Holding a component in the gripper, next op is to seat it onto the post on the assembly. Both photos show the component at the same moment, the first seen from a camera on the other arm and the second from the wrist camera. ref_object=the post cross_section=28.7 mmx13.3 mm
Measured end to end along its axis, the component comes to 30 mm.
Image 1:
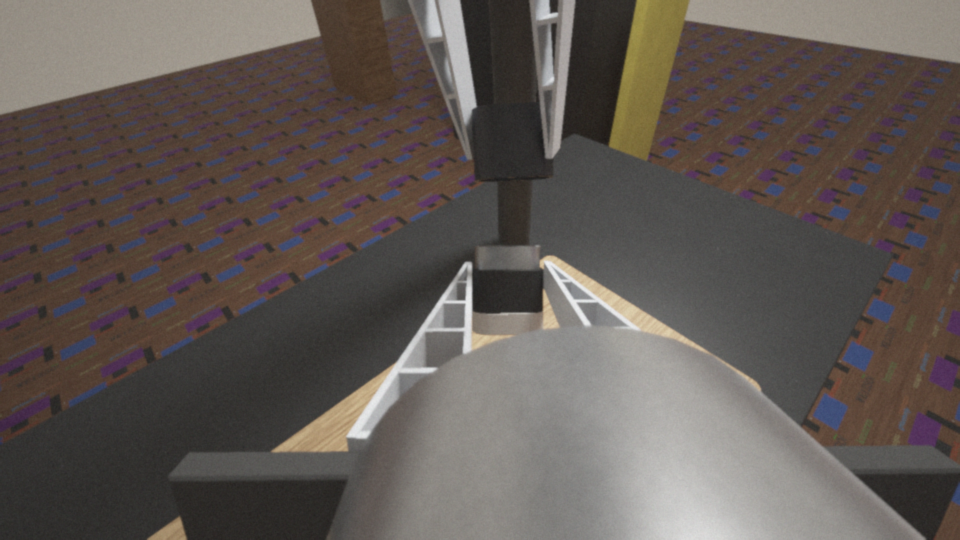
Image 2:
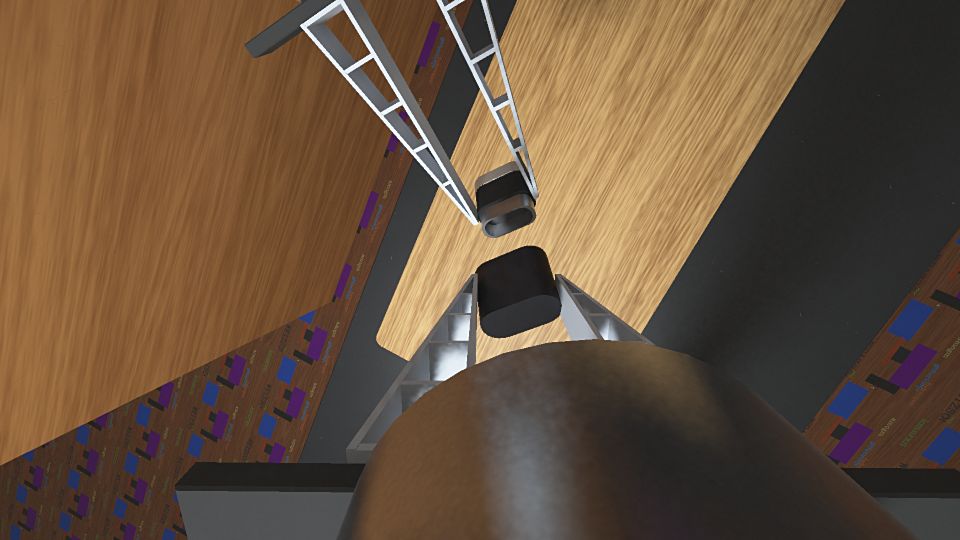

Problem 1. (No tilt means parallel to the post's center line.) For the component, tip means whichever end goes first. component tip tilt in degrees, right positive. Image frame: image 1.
2

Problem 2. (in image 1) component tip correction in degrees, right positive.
-2

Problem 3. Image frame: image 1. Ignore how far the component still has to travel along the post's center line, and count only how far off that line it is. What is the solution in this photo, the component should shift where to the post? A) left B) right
A

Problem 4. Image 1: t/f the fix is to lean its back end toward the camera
false

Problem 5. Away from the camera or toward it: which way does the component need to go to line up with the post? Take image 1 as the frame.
toward

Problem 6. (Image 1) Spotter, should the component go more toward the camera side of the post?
Yes
